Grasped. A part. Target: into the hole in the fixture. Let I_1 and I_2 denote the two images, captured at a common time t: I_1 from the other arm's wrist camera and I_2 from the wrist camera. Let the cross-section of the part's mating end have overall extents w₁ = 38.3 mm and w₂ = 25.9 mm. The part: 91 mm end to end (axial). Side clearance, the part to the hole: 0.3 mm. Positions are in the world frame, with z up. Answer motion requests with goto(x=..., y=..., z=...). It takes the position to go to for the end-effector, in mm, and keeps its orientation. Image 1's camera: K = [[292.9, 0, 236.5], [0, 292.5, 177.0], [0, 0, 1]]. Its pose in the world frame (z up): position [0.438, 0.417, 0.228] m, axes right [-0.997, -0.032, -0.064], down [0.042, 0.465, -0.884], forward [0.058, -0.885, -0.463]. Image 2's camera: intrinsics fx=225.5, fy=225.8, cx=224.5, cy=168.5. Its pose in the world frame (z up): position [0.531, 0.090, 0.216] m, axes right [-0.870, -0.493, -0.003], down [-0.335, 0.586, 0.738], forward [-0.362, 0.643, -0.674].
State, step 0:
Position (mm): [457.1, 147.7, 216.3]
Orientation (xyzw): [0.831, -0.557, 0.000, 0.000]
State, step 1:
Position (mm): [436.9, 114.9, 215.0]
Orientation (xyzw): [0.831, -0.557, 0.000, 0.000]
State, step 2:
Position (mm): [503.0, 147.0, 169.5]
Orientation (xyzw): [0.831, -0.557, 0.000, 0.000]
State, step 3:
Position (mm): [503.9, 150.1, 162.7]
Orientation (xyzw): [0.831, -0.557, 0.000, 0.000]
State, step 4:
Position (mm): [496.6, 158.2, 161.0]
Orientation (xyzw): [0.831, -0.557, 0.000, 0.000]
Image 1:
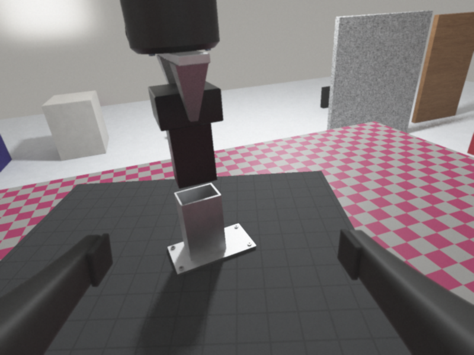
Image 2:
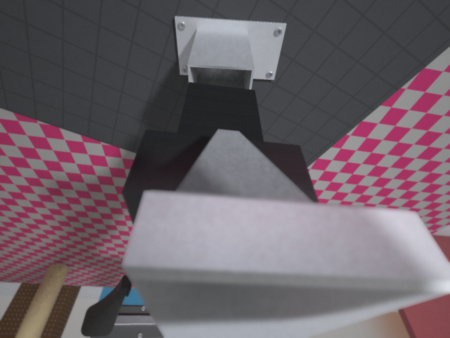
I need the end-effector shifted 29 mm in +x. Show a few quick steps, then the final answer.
Now at [496.6, 158.2, 161.0]
Move by [29.0, 0.0, 0.0]
x: 496.6 + 29.0 = 525.6
y: 158.2 + 0.0 = 158.2
z: 161.0 + 0.0 = 161.0
Answer: goto(x=525.6, y=158.2, z=161.0)

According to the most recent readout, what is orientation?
[0.831, -0.557, 0.000, 0.000]

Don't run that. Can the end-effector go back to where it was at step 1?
goto(x=436.9, y=114.9, z=215.0)
